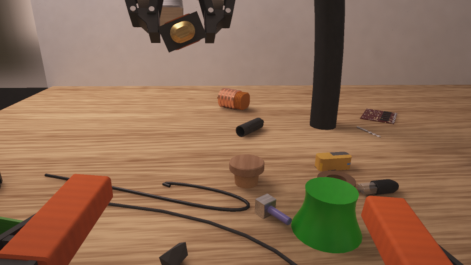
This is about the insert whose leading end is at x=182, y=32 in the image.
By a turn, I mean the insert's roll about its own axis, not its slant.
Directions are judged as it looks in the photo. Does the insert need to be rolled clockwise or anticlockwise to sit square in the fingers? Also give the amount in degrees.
clockwise, 21.9°

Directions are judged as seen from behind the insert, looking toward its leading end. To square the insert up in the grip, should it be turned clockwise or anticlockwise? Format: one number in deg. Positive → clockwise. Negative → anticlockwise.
-21.9

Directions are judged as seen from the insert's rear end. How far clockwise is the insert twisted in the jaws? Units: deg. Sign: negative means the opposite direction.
21.9

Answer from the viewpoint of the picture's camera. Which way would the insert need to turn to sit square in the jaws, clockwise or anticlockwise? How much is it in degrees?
clockwise, 21.9°
